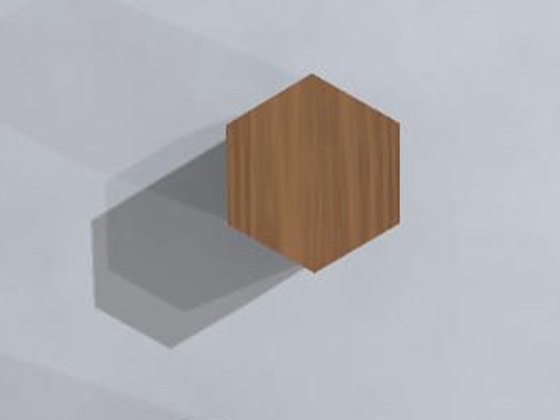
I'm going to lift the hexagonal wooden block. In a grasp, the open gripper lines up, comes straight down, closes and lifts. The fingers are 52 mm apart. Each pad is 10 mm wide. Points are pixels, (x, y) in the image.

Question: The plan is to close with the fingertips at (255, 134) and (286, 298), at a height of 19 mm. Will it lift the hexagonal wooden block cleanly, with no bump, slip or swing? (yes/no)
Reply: no
